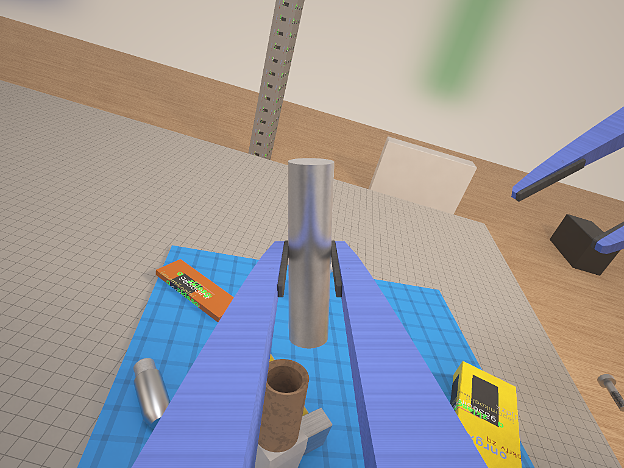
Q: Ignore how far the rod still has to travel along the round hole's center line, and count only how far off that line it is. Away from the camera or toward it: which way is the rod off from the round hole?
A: toward

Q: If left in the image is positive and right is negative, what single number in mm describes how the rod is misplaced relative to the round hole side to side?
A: -8.1 mm

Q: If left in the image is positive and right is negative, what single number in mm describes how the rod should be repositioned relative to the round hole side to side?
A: +8.1 mm

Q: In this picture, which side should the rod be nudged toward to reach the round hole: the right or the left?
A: It should be nudged toward the left.

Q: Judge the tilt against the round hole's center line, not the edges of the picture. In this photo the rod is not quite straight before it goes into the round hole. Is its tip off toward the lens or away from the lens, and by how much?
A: Toward the lens, 3.6°

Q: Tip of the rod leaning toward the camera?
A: Yes

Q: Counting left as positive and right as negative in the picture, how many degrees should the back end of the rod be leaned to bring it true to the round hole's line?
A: -7.8°

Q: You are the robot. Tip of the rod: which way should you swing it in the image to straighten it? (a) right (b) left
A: b

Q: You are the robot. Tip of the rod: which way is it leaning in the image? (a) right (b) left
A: a
